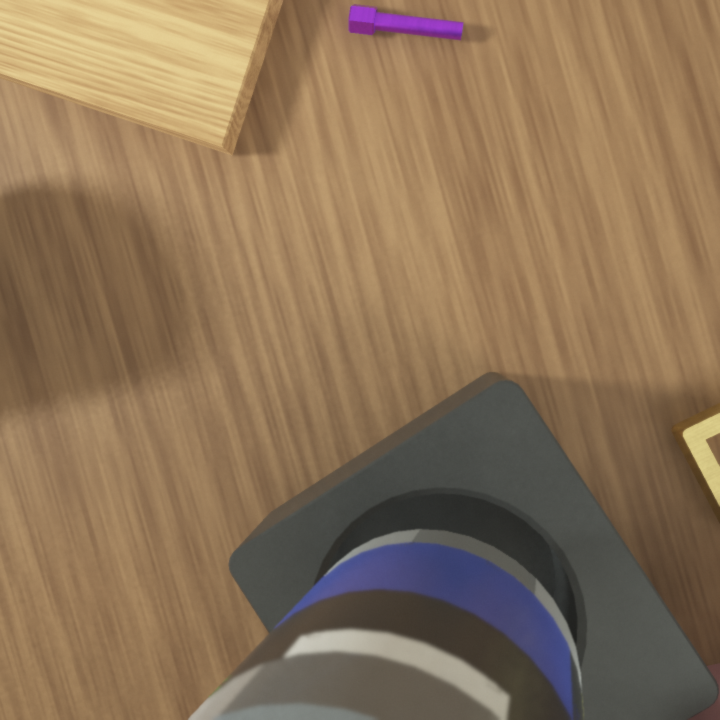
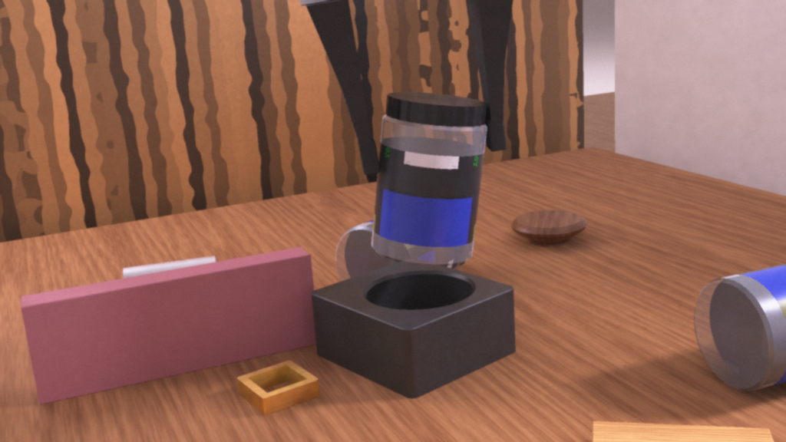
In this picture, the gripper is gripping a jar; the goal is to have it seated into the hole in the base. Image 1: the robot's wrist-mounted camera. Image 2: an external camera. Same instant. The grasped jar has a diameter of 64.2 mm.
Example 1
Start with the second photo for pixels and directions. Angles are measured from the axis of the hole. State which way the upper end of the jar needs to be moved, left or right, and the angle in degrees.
Left, 9.0 degrees
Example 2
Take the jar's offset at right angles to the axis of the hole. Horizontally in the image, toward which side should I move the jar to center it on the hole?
The left.
